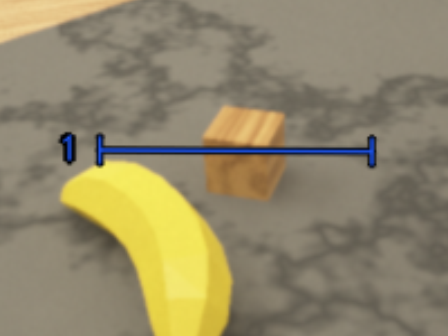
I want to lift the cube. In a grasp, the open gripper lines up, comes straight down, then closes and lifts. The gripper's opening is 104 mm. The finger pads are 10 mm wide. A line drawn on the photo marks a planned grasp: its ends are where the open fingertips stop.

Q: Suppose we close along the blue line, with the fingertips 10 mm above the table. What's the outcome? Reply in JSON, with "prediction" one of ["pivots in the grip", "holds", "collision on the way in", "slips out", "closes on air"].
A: {"prediction": "holds"}
